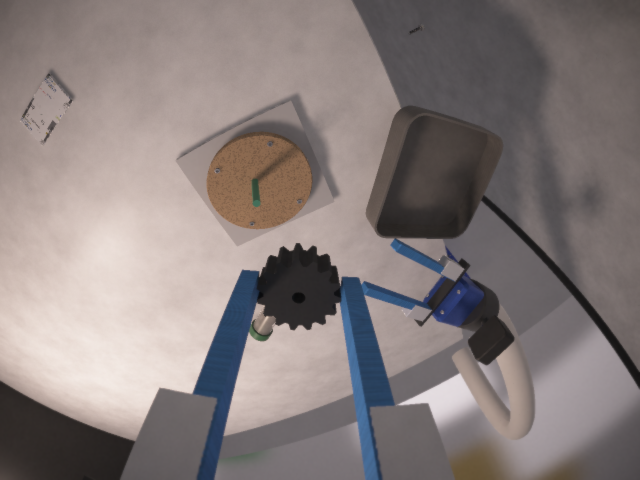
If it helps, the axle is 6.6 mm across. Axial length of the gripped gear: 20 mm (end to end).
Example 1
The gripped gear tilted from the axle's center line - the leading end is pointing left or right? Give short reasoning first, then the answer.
Leading end at (299, 278)
10 mm back along its center line: (299, 287)
If it were straight, that would be at (303, 291)
The difference has a component of 3.2 px left
At about 1.84 px/mm, that's 3.2 / 1.84 = 1.7 mm
Its rear end leans asin(1.7 / 10) = 10° that way, so its leading end points right
So: right
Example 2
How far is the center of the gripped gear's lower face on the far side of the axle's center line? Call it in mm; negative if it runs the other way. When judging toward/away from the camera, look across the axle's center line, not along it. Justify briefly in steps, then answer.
Leading end at (299, 278), axle at (256, 203)
Gap along the axis ≈ 90.9 mm
Pushed straight on, it lands at (280, 198)
Its miss has a component of 1.0 px closer to the camera
Scale that way ≈ 1.06 px/mm
Offset = 1.0 / 1.06 = 0.9 mm
So: -0.9
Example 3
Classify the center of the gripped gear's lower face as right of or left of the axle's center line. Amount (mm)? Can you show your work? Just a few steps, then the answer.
Leading end at (299, 278), axle at (256, 203)
Gap along the axis ≈ 90.9 mm
Pushed straight on, it lands at (280, 198)
Its miss has a component of 24.5 px right
Scale that way ≈ 1.23 px/mm
Offset = 24.5 / 1.23 = 19.9 mm
So: right, 19.9 mm
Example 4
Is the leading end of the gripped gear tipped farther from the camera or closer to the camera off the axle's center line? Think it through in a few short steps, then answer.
If it were straight, the gripped gear would be seen about 47° from end-on
It's seen about 30° from end-on
Its rear end leans 47 - 30 = 17° closer to the camera, so its leading end points farther from the camera
So: farther
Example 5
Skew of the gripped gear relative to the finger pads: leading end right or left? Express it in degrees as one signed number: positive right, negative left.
0
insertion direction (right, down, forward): [-0.22, -0.61, 0.76]
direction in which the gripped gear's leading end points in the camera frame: [-0.03, -0.38, 0.92]
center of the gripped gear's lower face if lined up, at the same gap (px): (265, 286)
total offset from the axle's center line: 20.0 mm
